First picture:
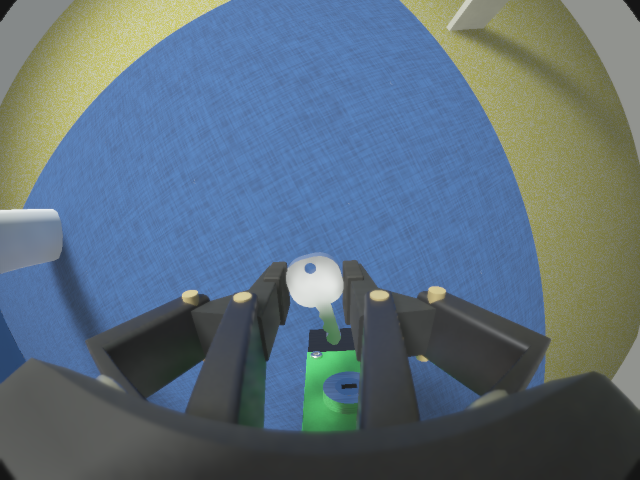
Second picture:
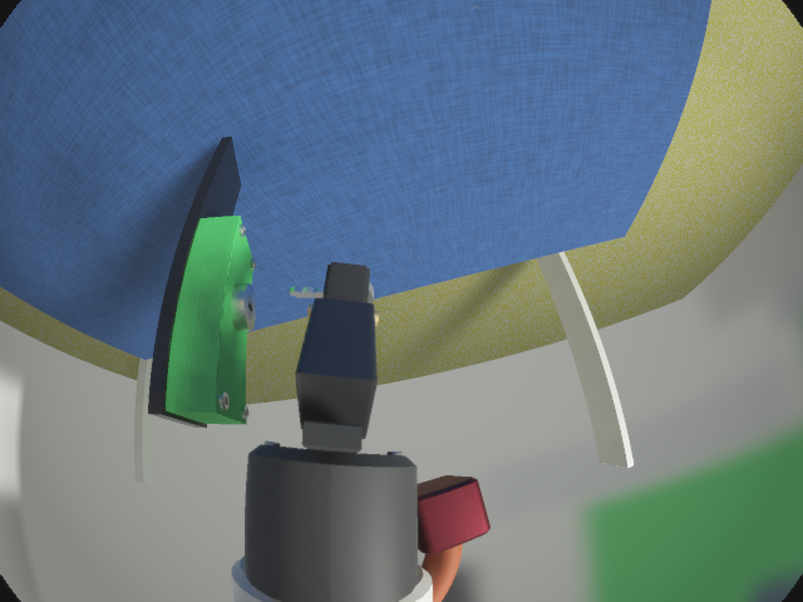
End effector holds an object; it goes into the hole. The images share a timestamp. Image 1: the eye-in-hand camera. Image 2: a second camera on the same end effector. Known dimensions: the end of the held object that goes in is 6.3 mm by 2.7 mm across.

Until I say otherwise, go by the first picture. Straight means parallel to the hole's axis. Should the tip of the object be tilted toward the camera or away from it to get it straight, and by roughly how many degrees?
Toward the camera, 13°

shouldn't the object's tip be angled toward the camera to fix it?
yes

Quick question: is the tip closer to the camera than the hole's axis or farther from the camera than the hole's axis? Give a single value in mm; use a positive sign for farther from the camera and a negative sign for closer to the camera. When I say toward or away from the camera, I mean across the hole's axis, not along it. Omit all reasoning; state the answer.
+4

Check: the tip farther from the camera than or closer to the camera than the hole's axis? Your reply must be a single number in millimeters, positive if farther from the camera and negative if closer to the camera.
+4

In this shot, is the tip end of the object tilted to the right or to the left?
It's tilted to the right.

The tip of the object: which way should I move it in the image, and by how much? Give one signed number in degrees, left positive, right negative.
13°

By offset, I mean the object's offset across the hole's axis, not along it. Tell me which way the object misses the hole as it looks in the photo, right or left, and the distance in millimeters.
Left, 6 millimeters

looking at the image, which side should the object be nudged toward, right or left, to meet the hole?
right
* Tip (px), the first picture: (335, 342)
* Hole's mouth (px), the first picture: (349, 386)
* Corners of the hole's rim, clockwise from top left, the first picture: (341, 384), (356, 383), (357, 387), (341, 389)
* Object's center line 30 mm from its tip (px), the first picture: (314, 279)
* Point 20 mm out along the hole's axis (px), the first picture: (350, 348)
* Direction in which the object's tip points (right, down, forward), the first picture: [0.27, 0.92, 0.28]
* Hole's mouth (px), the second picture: (250, 307)
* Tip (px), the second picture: (290, 291)
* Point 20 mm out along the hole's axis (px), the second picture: (290, 305)
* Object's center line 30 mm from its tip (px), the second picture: (352, 292)
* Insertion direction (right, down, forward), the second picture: [-0.97, 0.04, -0.25]
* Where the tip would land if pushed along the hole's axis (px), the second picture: (248, 293)
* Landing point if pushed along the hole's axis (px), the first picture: (335, 381)

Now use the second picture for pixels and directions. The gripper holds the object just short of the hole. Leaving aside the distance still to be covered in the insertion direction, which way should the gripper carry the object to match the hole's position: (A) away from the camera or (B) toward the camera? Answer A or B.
A

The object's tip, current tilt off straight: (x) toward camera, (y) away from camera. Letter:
y

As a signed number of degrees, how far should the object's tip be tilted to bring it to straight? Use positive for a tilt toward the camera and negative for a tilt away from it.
+18°
